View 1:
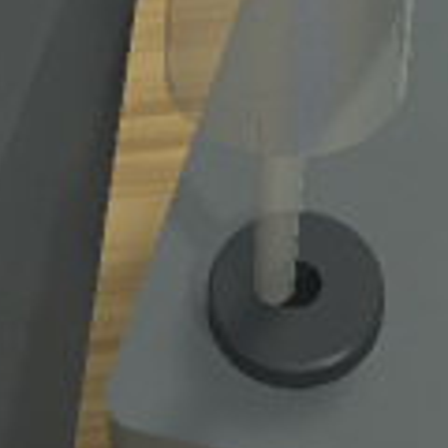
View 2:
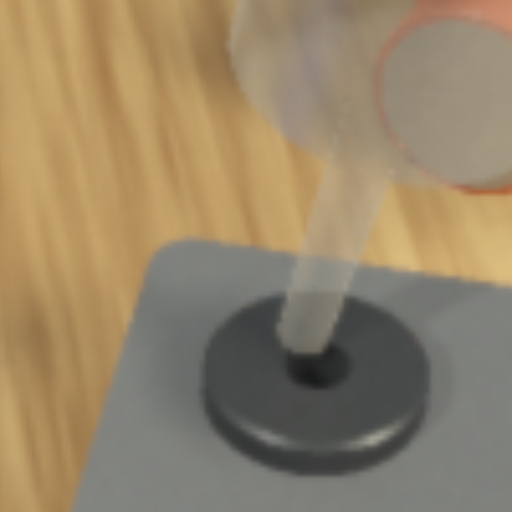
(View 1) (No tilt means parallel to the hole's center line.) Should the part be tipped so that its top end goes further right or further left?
left
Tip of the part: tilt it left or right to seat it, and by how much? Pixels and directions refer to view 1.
Right by 3°
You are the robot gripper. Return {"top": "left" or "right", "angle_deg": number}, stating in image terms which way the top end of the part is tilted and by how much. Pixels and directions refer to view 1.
{"top": "right", "angle_deg": 3}
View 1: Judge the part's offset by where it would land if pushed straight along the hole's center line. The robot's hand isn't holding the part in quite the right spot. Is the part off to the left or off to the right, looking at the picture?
It's off to the left.
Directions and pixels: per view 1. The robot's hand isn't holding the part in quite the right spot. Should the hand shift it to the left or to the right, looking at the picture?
It should shift it to the right.
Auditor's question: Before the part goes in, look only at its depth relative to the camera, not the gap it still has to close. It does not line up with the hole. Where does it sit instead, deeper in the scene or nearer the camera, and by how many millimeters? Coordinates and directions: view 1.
Nearer the camera, 0.9 mm
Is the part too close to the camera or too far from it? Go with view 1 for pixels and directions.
Too close
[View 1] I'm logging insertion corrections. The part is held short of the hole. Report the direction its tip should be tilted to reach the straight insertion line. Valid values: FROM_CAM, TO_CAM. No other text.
FROM_CAM
